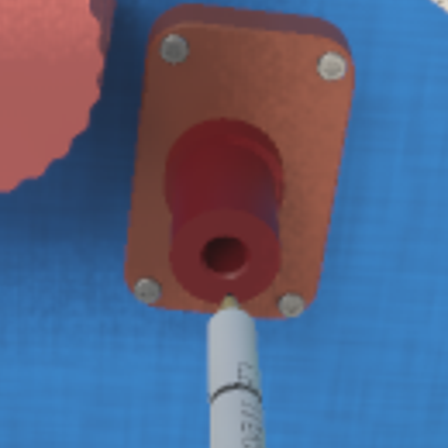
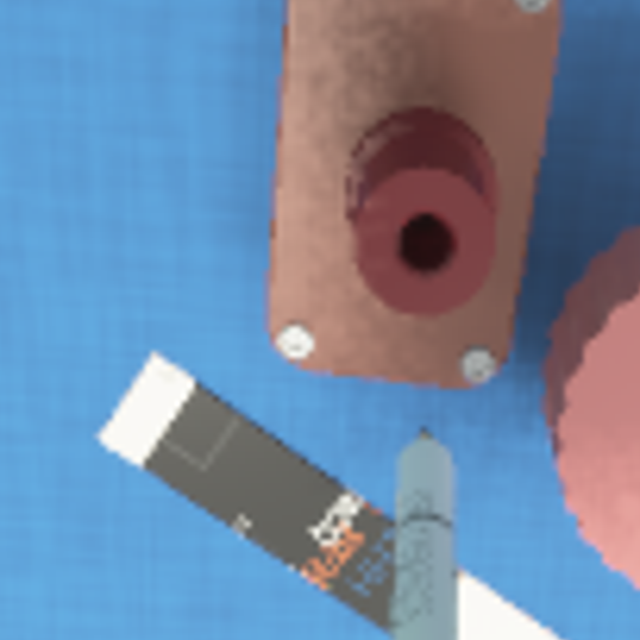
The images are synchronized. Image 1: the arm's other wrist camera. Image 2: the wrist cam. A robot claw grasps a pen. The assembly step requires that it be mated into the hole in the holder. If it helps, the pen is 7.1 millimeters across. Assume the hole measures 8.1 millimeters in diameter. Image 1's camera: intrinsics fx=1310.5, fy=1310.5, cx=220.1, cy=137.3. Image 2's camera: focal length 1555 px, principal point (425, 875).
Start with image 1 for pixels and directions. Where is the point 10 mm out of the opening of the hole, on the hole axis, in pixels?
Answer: (225, 287)
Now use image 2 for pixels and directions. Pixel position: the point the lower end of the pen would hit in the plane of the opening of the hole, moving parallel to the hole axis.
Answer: (421, 347)
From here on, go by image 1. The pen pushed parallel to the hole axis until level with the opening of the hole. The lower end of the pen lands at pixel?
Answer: (227, 186)
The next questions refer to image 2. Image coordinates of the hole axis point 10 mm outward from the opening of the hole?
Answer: (425, 262)
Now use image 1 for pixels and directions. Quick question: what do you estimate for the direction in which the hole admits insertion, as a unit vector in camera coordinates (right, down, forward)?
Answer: [0.00, -0.44, 0.90]
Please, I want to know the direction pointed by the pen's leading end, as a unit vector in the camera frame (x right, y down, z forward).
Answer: [-0.02, -0.38, 0.93]
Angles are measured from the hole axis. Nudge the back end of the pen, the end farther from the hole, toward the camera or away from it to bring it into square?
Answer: Away from it
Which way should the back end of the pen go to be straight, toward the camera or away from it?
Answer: Away from the camera, by 4°.
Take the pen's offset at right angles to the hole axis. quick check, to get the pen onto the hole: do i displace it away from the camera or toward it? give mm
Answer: away from the camera, 14.9 mm
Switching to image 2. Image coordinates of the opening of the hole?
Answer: (424, 244)
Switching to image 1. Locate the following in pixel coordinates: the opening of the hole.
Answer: (225, 257)
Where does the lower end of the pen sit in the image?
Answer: (229, 294)
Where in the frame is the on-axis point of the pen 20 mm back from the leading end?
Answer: (233, 363)
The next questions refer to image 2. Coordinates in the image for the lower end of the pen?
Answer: (425, 430)
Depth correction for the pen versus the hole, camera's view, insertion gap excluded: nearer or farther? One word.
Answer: nearer
